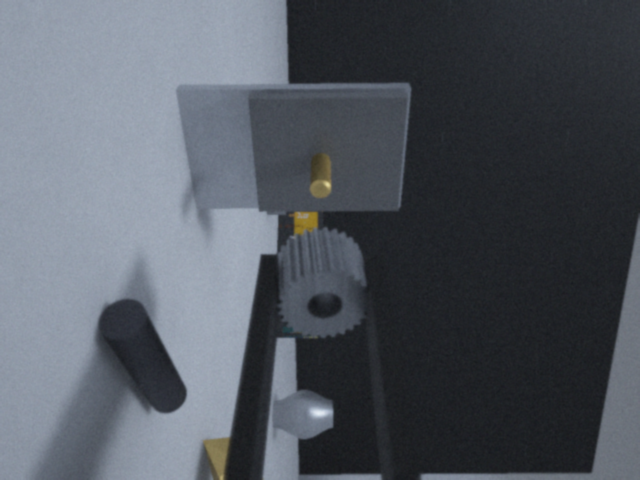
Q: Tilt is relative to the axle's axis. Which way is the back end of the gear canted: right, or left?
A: It's canted right.
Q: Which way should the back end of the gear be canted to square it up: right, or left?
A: It should be canted left.
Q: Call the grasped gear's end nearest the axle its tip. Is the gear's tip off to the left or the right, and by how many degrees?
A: The left, 5°
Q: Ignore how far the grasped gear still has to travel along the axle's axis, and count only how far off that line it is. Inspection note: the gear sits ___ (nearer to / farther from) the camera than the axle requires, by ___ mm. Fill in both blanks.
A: Nearer to, 1.3 mm
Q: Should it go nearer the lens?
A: No
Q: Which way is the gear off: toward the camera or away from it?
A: Toward the camera, 1.3 mm.
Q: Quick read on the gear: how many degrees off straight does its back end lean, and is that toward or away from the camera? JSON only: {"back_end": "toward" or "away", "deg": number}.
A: {"back_end": "away", "deg": 2}
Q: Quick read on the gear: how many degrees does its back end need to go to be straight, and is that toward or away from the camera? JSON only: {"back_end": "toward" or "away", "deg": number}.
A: {"back_end": "toward", "deg": 2}
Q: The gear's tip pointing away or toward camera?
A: toward
